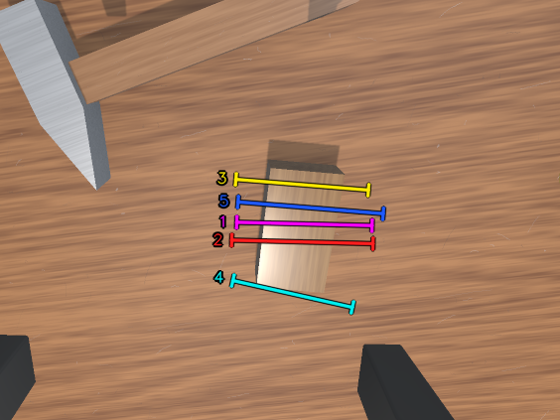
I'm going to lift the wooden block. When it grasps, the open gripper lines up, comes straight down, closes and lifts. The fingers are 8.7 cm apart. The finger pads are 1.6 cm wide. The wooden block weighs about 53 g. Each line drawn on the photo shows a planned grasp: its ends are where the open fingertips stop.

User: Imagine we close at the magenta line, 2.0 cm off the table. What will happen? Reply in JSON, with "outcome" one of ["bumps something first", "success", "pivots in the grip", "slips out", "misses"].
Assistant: {"outcome": "success"}
